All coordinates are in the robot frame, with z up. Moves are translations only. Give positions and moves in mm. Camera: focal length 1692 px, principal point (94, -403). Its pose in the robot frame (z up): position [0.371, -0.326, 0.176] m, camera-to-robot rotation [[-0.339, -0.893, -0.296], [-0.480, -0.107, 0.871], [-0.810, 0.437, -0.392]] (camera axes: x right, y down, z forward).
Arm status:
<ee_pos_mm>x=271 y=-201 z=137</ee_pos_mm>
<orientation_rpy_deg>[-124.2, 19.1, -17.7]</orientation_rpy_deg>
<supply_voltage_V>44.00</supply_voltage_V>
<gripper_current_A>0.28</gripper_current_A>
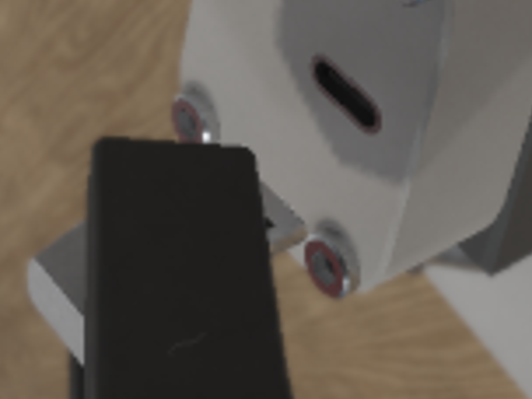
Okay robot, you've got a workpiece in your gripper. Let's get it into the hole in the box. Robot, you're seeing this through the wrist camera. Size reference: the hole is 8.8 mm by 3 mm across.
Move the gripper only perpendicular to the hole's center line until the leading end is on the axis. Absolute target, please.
x=278 y=-199 z=135
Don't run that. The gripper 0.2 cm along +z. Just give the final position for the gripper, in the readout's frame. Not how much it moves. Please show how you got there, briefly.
Now at x=271 y=-201 z=137
Move by x=0 y=0 z=2
x: 271 + 0 = 271
y: -201 + 0 = -201
z: 137 + 2 = 139
So: x=271 y=-201 z=139
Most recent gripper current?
0.28 A
